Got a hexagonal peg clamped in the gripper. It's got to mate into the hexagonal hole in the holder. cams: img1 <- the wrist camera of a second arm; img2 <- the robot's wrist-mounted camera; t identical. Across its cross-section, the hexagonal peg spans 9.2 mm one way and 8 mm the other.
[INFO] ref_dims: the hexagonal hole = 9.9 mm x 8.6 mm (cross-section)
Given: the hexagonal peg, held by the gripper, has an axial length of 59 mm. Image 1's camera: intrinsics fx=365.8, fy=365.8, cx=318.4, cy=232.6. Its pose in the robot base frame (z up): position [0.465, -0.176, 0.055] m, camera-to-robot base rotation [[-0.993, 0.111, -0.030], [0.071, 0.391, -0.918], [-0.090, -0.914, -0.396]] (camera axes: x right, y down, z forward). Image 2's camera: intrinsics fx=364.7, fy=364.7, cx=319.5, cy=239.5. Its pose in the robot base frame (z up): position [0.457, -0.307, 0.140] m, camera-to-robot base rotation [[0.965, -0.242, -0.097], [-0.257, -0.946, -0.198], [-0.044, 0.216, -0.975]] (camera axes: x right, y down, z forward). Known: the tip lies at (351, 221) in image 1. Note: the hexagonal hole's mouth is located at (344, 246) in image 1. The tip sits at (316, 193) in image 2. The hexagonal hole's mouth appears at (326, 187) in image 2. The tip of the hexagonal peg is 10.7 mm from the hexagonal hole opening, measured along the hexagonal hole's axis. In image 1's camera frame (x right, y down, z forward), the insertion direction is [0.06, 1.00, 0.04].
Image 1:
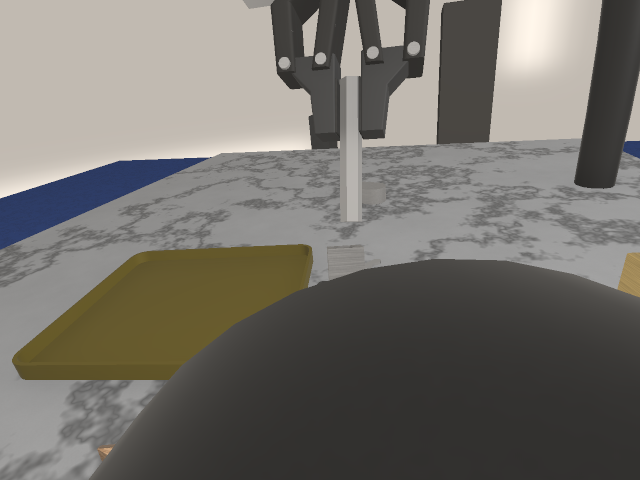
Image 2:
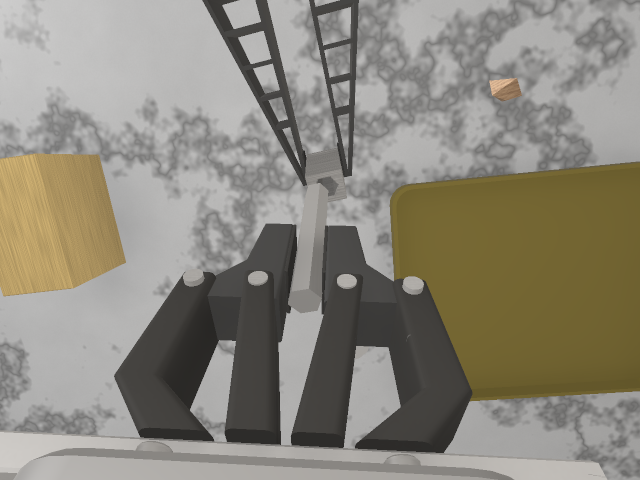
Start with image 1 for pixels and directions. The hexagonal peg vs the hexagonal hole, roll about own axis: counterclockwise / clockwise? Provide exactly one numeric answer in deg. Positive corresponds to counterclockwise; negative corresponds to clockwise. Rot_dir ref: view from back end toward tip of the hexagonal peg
2
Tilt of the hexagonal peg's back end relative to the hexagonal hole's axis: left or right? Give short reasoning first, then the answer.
Tip at (351, 221)
50 mm back along its center line: (350, 101)
If it were straight, that would be at (344, 101)
The difference has a component of 6.6 px right
At about 2.42 px/mm, that's 6.6 / 2.42 = 2.7 mm
Its back end leans asin(2.7 / 50) = 3° that way, so its tip points left
Final answer: Right
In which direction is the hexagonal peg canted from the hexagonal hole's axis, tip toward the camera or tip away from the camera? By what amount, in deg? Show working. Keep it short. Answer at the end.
Tip at (351, 221)
50 mm back along its center line: (350, 101)
If it were straight, that would be at (344, 101)
The difference has a component of 0.9 px away from the camera
At about 0.75 px/mm, that's 0.9 / 0.75 = 1.2 mm
Its back end leans asin(1.2 / 50) = 1° that way, so its tip points toward the camera
Final answer: Toward, 1°
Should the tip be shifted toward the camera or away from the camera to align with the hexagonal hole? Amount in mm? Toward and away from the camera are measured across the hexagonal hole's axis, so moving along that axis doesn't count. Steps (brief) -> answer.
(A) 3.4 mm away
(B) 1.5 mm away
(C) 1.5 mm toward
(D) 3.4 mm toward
Image 1: tip at (351, 221), hexagonal hole at (344, 246)
Image 2: tip at (316, 193), hexagonal hole at (326, 187)
Let g be the gap along the axis, d the offset away from image 1's camera, and s the offset to the right in image 1
s ≈ 3.4 mm
In image 1 it looks 10.4 mm out along the axis: 1.0 g + 0.08 d = 10.4
In image 2 it looks 1.8 mm out along the axis: 0.43 g + 0.9 d + 0.09 s = 1.8
Solving: g = 10.7 mm, d = -3.4 mm
Final answer: A
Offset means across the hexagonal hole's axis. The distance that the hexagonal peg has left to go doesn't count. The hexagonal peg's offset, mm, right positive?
3.4 mm
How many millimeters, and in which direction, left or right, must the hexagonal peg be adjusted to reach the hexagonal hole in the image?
3.4 mm, left
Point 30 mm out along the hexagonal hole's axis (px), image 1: (340, 177)
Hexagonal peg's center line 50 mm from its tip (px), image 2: (307, 277)
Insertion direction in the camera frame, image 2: [0.00, -0.55, 0.84]
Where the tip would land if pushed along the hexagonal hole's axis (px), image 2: (317, 181)
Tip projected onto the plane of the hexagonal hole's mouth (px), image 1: (352, 247)
